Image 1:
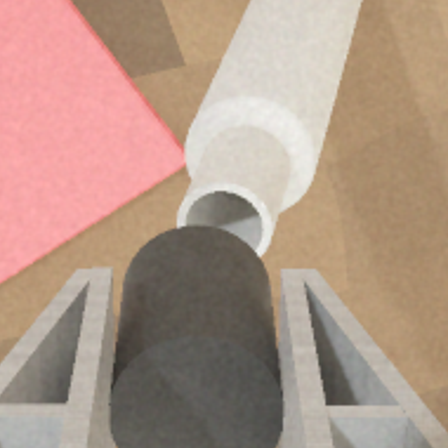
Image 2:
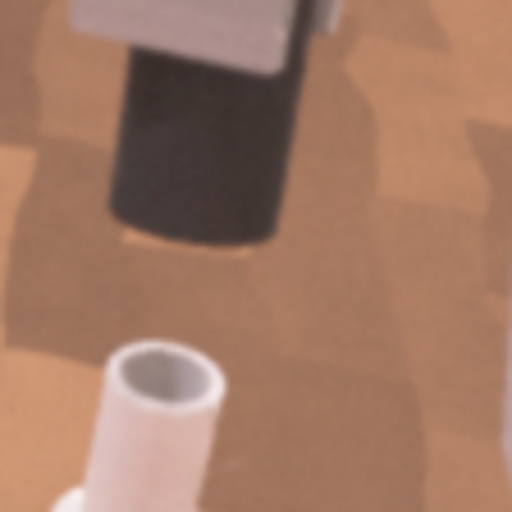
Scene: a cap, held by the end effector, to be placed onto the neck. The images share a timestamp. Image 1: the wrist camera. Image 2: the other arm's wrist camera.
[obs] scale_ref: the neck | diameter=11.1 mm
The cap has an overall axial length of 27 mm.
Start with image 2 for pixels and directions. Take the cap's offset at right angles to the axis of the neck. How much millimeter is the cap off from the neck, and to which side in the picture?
0.7 mm to the left
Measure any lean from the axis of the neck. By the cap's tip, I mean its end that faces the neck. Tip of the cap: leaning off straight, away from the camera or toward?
Toward
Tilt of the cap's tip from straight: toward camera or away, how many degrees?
Toward, 11°
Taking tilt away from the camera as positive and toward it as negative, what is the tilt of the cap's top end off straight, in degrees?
+11°
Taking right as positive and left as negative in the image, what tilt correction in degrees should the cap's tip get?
-3°
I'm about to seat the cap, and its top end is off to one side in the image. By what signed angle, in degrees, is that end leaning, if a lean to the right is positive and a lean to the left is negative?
-3°
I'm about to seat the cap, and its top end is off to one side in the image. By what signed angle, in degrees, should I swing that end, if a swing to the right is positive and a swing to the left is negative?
3°
